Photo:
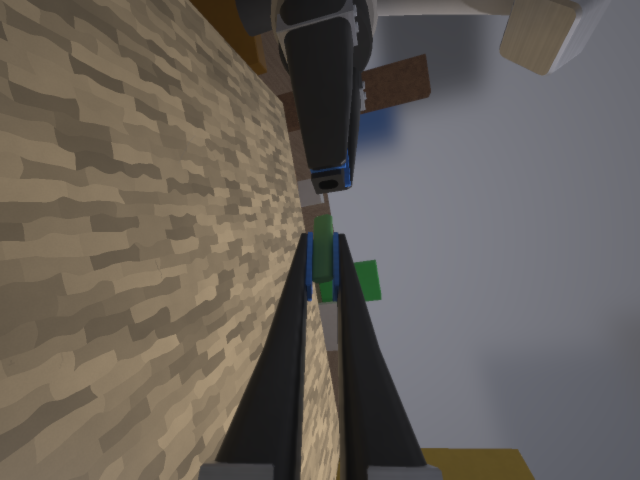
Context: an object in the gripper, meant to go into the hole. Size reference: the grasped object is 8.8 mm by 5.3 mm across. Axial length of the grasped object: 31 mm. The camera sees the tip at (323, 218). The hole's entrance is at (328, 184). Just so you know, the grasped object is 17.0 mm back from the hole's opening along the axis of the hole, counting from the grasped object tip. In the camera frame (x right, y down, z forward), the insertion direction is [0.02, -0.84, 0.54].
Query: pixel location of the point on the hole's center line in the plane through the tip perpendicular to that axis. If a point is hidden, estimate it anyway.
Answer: (328, 213)
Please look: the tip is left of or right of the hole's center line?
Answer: left
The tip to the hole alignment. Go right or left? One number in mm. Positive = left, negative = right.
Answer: -2.3
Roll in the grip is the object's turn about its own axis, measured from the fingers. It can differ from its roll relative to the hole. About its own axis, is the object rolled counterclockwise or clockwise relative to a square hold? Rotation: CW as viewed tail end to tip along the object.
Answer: counterclockwise
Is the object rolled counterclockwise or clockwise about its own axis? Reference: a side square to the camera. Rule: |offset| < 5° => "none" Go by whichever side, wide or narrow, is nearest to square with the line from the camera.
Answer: counterclockwise
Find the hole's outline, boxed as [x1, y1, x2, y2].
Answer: [318, 179, 338, 189]
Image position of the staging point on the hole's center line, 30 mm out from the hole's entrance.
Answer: (328, 237)
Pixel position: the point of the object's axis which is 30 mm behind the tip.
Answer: (322, 278)
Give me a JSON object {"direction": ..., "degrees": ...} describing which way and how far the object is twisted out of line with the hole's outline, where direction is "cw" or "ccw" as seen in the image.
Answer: {"direction": "ccw", "degrees": 13.0}
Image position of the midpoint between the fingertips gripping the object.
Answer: (322, 242)
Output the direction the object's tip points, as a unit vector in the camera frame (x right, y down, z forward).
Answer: [0.02, -0.84, 0.54]
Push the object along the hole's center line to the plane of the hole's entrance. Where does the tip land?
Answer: (323, 190)
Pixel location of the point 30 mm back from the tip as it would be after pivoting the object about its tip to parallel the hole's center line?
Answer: (322, 278)
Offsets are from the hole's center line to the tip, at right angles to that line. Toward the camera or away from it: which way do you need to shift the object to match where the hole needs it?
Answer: Toward
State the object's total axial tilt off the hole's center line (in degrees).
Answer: 0.0°
